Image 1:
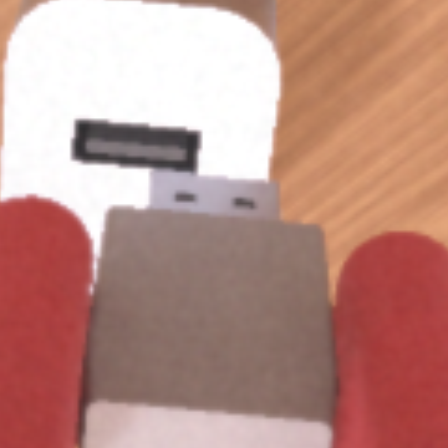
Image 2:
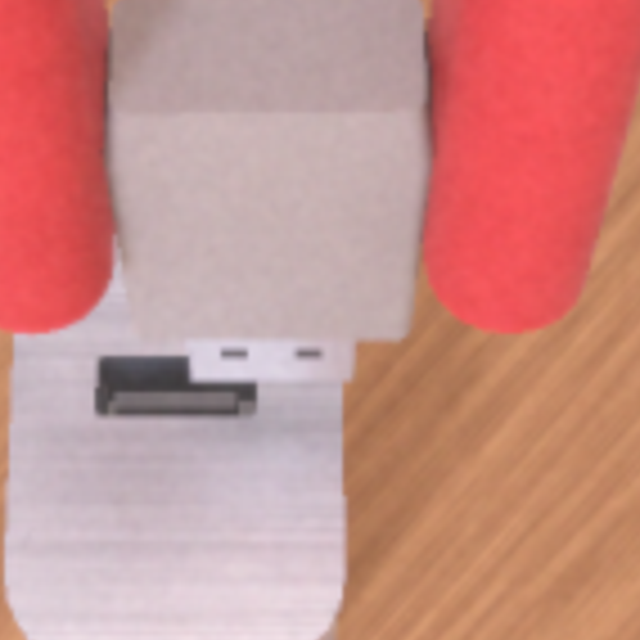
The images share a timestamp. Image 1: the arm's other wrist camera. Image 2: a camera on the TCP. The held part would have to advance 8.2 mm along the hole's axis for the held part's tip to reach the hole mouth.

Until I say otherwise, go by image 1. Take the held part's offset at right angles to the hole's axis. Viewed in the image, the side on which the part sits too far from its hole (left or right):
Right

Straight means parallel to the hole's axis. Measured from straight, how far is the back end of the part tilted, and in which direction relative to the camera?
4°, toward the camera

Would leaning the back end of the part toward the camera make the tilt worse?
Yes
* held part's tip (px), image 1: x=212, y=196
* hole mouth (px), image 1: x=136, y=146
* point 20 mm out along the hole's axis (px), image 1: x=125, y=252
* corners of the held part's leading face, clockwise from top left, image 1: x=150, y=167, x=280, y=180, x=274, y=224, x=146, y=211
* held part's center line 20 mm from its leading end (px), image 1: x=210, y=298
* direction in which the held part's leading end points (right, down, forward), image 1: [0.01, -0.49, 0.87]
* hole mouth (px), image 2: x=175, y=386
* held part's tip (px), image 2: x=272, y=354
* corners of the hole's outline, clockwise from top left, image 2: x=96, y=356, x=255, y=356, x=255, y=417, x=94, y=417
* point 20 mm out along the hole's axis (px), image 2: x=163, y=299
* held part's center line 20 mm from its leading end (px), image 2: x=270, y=238
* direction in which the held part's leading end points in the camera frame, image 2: [0.05, 0.41, 0.91]
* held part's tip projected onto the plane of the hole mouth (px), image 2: x=272, y=387
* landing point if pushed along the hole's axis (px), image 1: x=213, y=154

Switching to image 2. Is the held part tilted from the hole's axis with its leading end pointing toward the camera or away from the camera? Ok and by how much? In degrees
toward, 4 deg

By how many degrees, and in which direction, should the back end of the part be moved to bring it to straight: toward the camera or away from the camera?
4°, toward the camera
